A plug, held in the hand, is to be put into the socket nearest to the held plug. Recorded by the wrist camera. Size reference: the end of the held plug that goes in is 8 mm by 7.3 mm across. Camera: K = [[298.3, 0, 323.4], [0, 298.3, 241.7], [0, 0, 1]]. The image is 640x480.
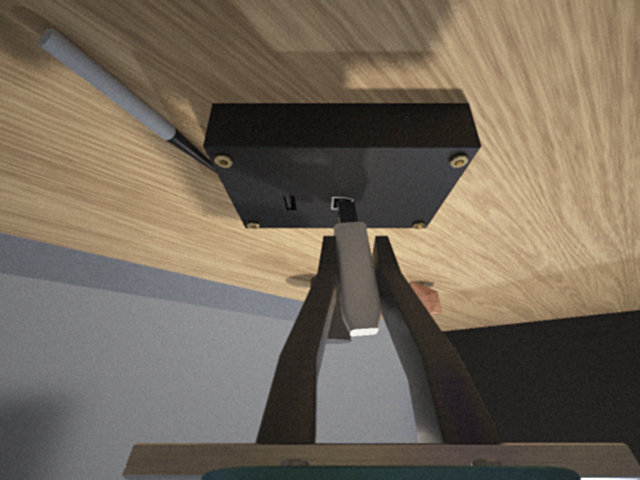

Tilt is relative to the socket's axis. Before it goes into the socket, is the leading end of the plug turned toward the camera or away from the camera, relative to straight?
away
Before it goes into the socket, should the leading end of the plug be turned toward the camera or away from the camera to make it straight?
toward
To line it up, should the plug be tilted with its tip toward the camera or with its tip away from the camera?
Tilt it 8° with its tip toward the camera.
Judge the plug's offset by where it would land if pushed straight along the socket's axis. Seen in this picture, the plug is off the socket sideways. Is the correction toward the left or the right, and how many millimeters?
Toward the left, 1.5 mm
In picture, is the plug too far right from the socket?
Yes
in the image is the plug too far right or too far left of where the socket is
too far right
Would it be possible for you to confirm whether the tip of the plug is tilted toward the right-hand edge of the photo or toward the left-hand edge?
It is tilted toward the left-hand edge.
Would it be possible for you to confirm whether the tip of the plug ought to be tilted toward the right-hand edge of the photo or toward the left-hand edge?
It ought to be tilted toward the right-hand edge.
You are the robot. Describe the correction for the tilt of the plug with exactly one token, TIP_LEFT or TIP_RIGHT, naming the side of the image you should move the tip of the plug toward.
TIP_RIGHT
